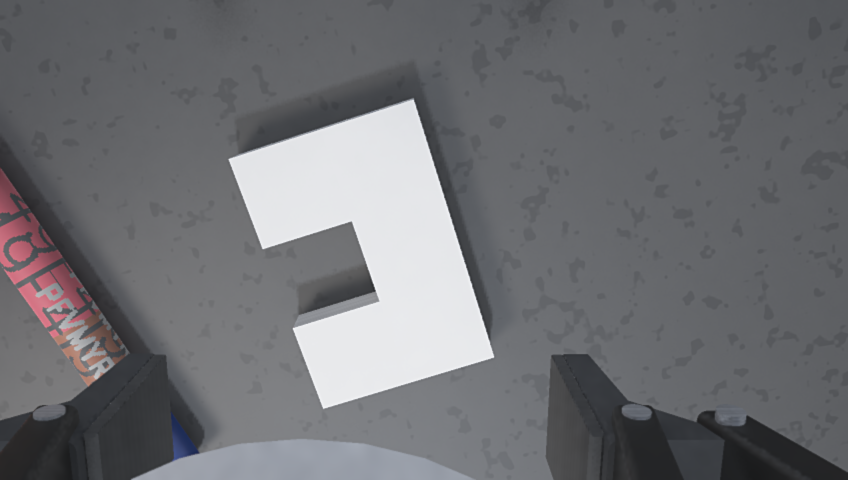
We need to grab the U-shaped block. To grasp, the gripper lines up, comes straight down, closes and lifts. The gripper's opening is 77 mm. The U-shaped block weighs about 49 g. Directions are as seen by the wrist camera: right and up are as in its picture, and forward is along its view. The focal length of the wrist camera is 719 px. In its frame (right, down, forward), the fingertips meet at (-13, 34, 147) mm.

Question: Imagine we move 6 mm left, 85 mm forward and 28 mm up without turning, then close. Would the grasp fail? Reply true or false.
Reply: false
